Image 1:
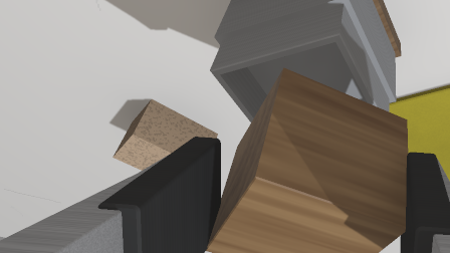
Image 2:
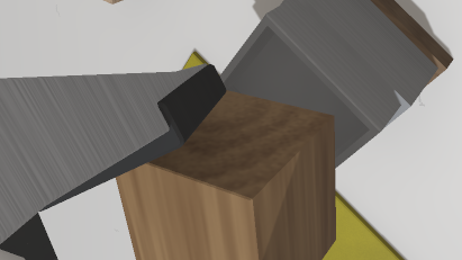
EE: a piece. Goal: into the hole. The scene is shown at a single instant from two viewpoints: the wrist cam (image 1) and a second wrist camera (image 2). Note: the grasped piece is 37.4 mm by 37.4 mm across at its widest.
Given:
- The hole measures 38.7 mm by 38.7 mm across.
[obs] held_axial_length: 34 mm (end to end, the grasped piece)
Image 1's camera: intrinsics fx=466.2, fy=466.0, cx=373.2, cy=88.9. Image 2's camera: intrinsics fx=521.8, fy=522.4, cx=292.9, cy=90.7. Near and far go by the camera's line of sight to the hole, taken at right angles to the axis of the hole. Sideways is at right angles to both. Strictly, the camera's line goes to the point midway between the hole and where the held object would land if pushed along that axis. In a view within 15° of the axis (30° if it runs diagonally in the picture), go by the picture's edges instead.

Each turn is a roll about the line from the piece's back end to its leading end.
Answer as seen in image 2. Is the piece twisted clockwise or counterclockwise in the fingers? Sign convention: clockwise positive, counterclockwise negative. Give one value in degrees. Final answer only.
28
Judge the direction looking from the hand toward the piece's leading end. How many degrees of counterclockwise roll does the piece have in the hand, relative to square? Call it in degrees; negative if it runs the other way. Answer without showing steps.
-28
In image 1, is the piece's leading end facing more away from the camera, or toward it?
away
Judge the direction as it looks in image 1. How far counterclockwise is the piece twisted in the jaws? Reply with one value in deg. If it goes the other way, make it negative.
-28
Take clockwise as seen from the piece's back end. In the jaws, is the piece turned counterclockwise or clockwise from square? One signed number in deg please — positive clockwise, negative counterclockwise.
28
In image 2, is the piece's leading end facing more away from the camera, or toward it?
away
